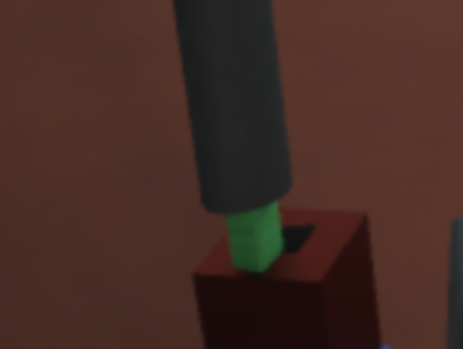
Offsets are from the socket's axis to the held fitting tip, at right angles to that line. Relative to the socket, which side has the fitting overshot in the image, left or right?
Left
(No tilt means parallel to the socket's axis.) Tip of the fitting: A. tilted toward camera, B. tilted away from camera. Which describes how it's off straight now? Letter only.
A
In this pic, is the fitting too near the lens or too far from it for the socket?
Too near
